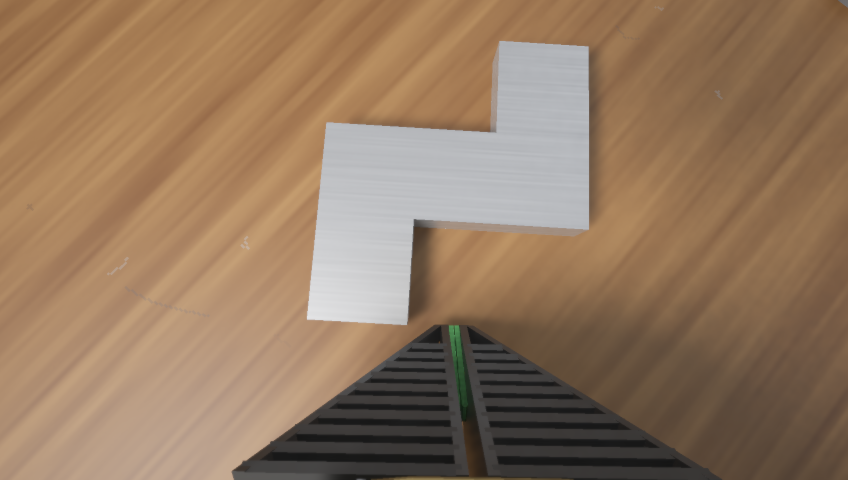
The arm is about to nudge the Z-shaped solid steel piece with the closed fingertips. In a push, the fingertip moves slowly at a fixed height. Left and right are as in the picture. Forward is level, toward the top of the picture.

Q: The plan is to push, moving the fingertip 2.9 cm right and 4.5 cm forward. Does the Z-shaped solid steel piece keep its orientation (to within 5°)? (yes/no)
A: no

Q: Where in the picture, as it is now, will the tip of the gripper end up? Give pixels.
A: (551, 173)

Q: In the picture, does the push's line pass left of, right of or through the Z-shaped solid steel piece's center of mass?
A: Right of it

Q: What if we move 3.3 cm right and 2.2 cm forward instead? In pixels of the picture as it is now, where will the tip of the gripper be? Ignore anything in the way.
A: (569, 253)

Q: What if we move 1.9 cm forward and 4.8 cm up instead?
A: (476, 234)

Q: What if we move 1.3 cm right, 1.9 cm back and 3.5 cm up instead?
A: (541, 449)

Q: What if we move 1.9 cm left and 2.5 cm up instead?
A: (372, 339)
